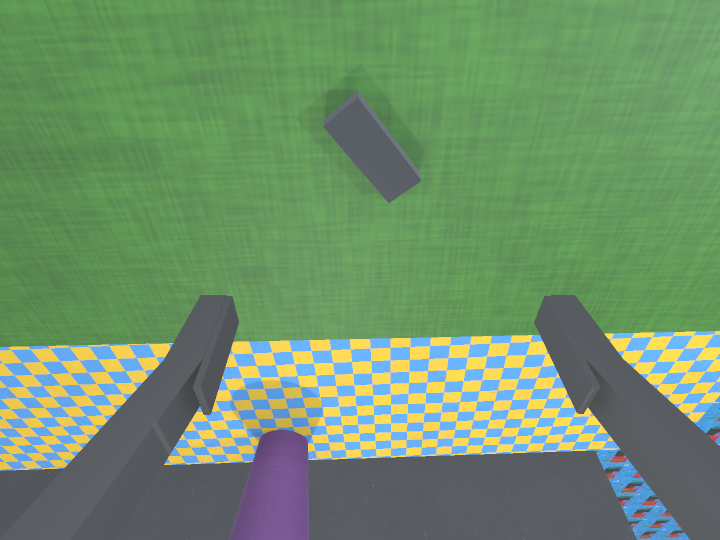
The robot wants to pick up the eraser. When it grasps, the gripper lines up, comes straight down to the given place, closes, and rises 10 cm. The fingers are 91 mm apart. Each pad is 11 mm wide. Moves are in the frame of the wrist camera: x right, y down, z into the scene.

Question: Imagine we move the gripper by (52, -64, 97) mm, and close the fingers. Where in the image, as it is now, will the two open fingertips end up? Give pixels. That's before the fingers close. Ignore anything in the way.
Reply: (387, 171) and (556, 172)

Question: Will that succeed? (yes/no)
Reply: no
